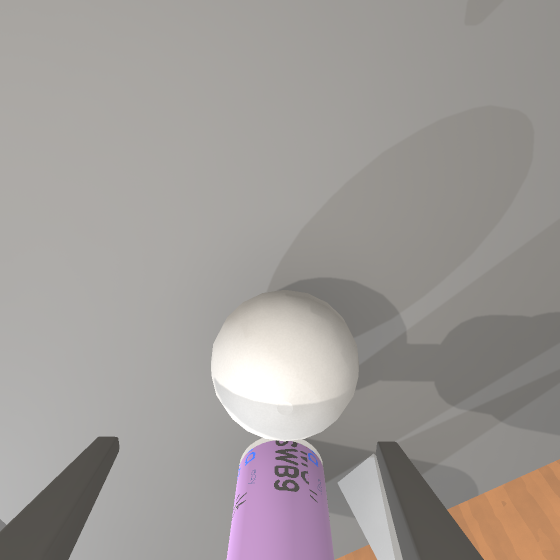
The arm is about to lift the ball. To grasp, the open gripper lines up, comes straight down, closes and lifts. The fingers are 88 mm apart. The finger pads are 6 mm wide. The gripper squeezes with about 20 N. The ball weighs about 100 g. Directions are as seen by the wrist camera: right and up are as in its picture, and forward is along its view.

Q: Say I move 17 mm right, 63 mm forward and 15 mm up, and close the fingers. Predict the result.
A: It's held firmly, and lifts cleanly.

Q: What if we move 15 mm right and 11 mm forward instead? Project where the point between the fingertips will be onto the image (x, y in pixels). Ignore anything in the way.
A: [289, 433]

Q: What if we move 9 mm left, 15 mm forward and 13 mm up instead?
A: [225, 394]
